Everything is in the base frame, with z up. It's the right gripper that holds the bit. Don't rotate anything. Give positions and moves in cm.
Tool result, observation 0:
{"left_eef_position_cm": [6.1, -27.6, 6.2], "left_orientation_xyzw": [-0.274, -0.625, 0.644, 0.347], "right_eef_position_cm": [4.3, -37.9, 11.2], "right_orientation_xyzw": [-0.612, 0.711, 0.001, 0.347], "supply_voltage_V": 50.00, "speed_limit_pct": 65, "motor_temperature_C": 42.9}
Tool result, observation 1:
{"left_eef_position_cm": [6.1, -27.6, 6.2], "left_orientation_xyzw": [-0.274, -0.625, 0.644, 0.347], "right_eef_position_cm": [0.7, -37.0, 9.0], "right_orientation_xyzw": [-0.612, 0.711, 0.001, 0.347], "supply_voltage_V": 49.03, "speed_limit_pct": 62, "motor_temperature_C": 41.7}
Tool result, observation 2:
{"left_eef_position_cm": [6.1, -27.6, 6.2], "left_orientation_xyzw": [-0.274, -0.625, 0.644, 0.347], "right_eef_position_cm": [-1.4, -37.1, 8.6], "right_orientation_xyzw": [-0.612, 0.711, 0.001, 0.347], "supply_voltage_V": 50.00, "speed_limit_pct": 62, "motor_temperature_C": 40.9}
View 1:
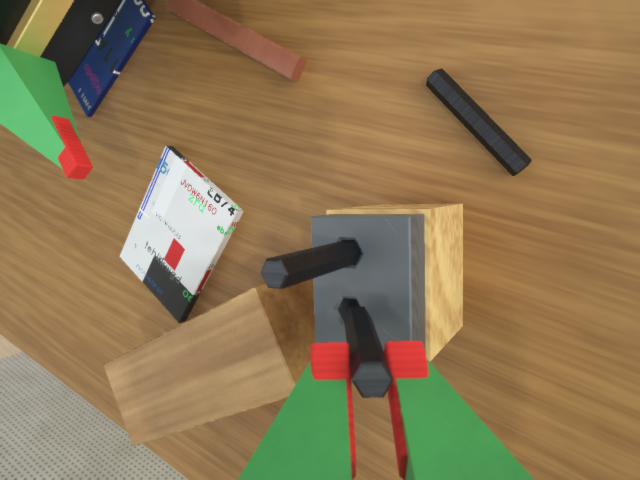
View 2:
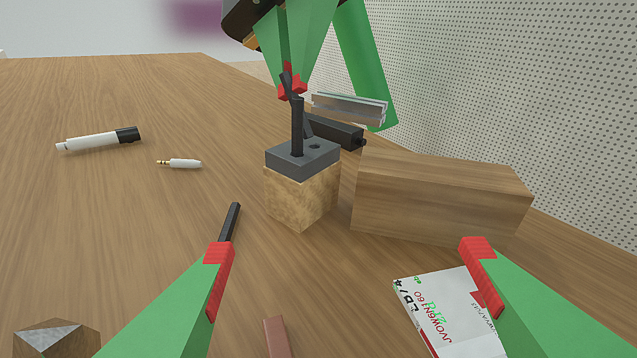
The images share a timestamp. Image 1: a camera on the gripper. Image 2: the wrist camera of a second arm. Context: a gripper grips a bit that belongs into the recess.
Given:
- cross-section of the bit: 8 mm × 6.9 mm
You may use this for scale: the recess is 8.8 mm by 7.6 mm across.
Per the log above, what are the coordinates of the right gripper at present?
[-1.4, -37.1, 8.6]
